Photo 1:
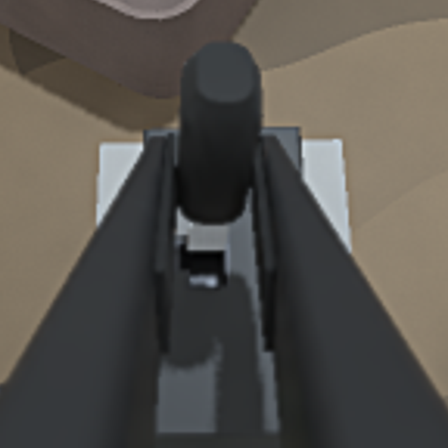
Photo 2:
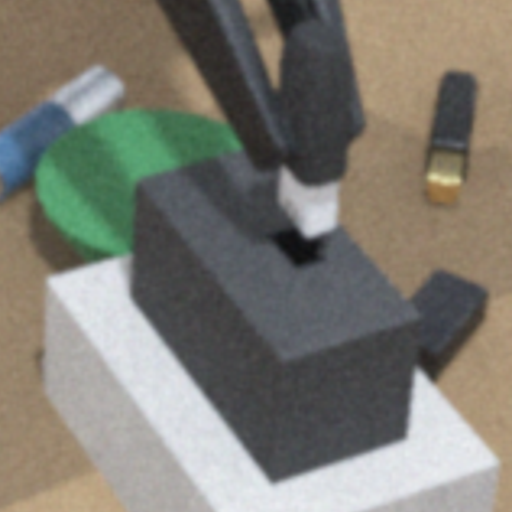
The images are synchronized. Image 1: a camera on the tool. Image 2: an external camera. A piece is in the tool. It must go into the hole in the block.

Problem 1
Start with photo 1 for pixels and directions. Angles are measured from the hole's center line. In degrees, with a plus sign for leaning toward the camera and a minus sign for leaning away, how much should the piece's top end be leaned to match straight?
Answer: +4°
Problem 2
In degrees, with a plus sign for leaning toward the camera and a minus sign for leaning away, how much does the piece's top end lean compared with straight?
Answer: -4°
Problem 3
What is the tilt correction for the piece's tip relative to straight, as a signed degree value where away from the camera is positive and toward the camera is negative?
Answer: +4°
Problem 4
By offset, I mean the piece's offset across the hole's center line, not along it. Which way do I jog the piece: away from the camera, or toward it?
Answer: toward
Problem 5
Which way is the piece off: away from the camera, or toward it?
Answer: away
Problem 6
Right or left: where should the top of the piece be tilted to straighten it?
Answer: left
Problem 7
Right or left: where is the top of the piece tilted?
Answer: right
